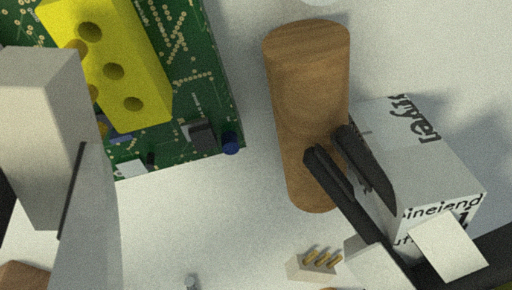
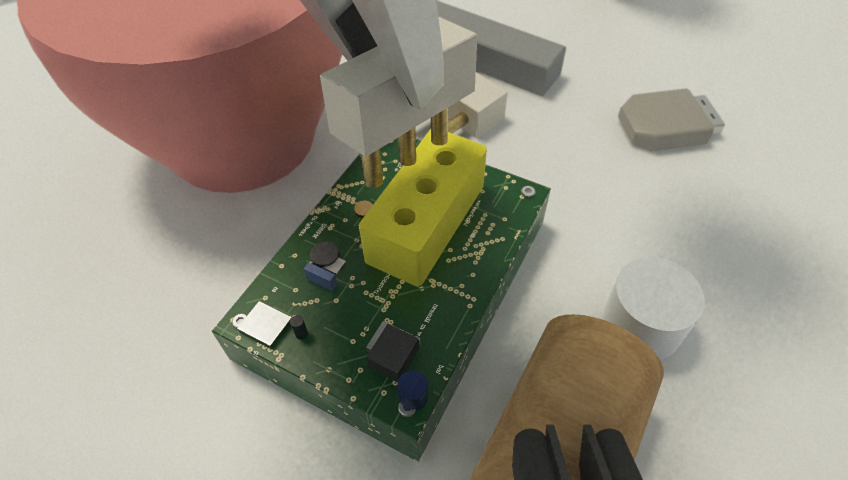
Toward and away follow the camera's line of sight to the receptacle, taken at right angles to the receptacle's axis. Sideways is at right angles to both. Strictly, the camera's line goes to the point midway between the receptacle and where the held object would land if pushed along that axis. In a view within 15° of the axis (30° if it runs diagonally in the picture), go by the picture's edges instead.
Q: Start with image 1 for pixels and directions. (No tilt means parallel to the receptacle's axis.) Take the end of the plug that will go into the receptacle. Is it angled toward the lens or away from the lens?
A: Away from the lens

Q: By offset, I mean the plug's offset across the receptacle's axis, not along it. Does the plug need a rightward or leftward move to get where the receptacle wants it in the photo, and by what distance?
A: Rightward, 4.1 mm

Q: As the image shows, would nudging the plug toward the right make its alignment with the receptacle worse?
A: No

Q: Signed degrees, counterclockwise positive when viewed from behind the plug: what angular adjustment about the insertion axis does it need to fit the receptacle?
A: +17

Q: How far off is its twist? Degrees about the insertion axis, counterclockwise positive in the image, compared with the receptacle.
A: -17

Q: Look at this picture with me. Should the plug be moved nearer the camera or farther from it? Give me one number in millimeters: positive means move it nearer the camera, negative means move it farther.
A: +3.7 mm

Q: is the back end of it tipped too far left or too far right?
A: left

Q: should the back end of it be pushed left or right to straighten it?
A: right
